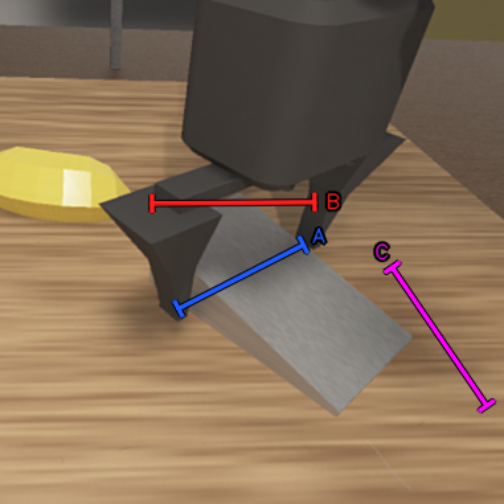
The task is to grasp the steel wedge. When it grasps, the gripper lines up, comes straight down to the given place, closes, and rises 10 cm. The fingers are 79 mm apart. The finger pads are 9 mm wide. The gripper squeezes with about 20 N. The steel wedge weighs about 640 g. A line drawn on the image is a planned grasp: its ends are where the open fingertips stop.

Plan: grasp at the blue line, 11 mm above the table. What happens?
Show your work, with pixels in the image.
Open fingertips: [178, 308] and [303, 244]
Way in: clear.
The fingers overlap it by 9 mm from their tips.
Width at the pads: 58 mm
Once gripped, the pads press on it about 5° from head-on.
Weight: about 640 g
Center of mass: [253, 279], 3 mm horizontally from the middle of where it's gripped
The pads can hold that.
Answer: It's held firmly, and lifts cleanly.
